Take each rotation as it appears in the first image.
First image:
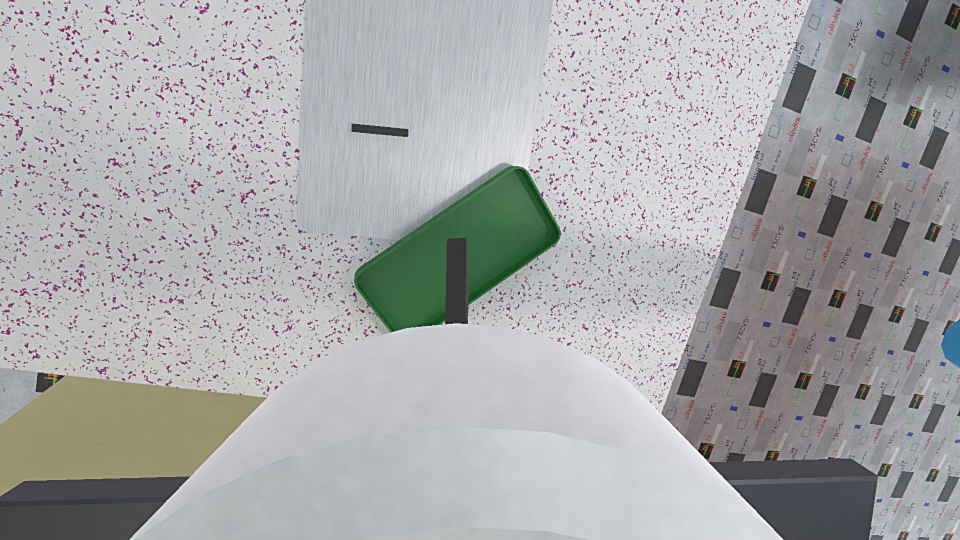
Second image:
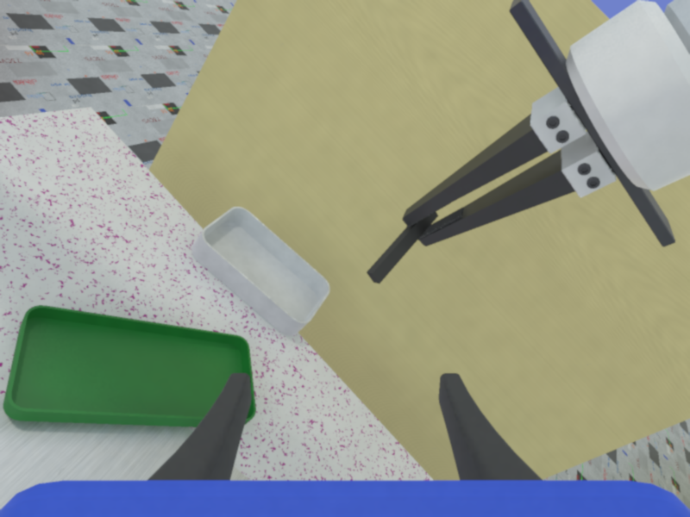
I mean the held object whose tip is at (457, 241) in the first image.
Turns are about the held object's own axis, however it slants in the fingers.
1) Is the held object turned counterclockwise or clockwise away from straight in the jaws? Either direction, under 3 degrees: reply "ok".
Counterclockwise
